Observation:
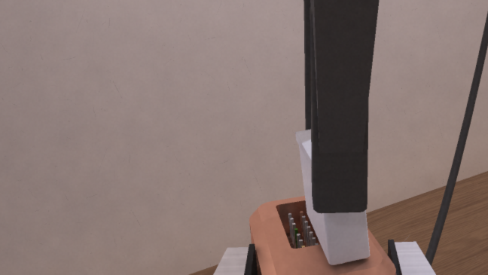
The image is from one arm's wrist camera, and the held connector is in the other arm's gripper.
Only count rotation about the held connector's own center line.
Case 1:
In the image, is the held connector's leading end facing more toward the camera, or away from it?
away
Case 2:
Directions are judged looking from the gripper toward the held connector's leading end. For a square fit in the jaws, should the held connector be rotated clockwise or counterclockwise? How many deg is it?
9° clockwise
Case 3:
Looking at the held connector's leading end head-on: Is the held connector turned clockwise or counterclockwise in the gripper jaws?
clockwise
